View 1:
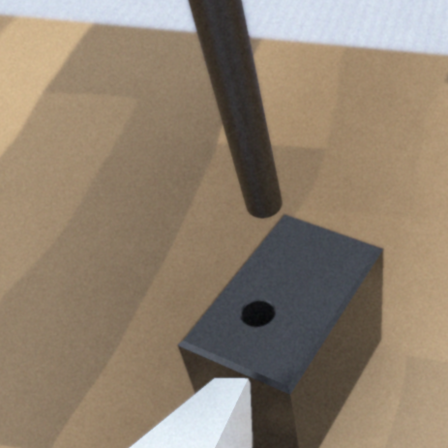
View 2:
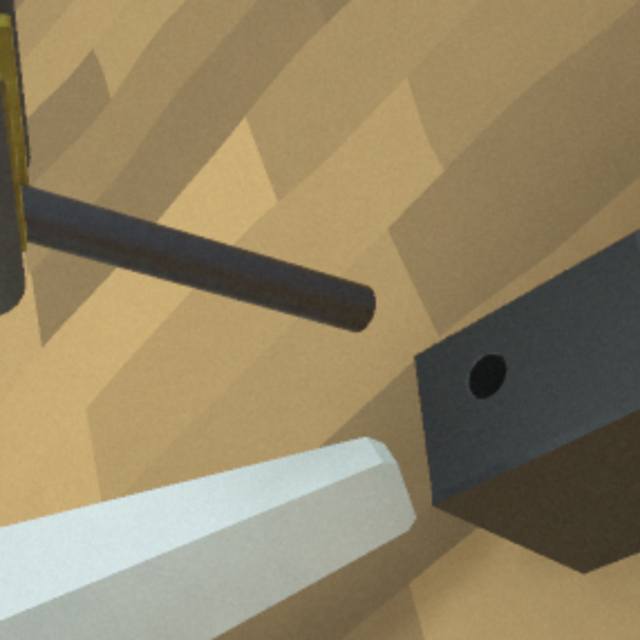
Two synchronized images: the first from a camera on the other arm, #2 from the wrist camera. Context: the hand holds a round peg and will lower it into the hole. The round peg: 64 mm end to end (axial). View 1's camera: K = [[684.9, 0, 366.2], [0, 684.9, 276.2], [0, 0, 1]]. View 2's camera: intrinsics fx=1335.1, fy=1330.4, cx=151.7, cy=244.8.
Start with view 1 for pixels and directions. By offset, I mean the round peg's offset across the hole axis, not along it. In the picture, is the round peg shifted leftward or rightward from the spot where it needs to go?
It's shifted rightward.
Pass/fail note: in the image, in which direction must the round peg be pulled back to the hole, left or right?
Left
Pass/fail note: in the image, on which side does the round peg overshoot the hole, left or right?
Right
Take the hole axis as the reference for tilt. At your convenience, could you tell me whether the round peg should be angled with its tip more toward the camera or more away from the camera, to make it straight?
Toward
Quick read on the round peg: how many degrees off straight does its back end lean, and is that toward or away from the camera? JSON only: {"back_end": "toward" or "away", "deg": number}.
{"back_end": "toward", "deg": 11}
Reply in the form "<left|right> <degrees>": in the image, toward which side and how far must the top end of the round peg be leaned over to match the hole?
right 3
